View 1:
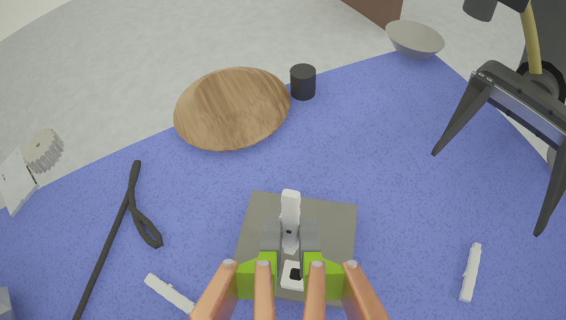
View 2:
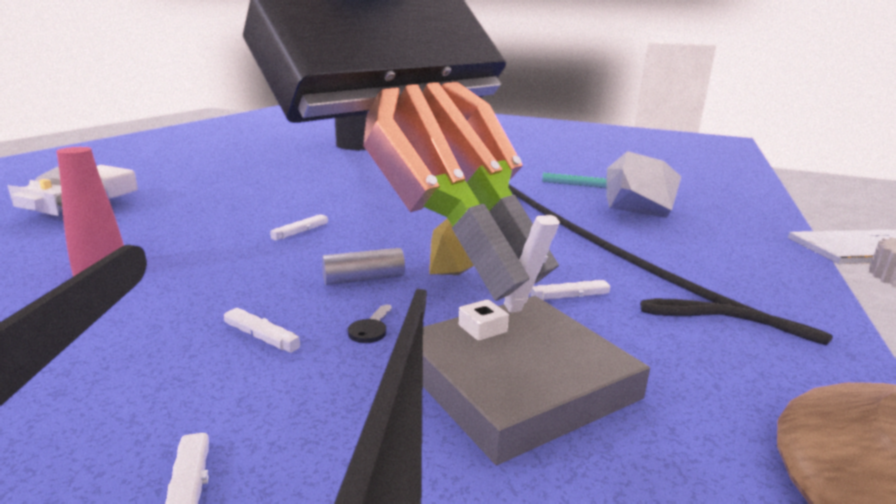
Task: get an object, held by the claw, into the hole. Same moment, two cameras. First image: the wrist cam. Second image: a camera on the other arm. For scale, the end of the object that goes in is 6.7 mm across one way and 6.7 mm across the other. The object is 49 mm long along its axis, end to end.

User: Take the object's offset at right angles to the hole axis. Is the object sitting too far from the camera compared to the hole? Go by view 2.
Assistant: No

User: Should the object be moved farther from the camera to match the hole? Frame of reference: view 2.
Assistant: Yes

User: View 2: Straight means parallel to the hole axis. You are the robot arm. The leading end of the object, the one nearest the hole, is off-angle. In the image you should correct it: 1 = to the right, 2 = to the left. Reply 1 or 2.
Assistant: 1

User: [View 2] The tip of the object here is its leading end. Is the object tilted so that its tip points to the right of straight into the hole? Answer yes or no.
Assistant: no

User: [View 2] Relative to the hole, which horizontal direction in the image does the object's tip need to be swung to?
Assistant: Right

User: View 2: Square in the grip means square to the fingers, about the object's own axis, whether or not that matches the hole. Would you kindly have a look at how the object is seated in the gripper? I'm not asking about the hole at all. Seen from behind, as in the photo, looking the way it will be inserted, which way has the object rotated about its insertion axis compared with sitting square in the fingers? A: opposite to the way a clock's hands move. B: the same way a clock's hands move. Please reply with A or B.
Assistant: B

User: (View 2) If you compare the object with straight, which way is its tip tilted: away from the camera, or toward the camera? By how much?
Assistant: Away from the camera, 14 degrees

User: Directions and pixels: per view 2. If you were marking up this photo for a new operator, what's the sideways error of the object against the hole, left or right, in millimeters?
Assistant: Right, 13 mm

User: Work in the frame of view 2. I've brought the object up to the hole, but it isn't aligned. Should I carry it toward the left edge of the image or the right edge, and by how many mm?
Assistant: The left edge, 13 mm
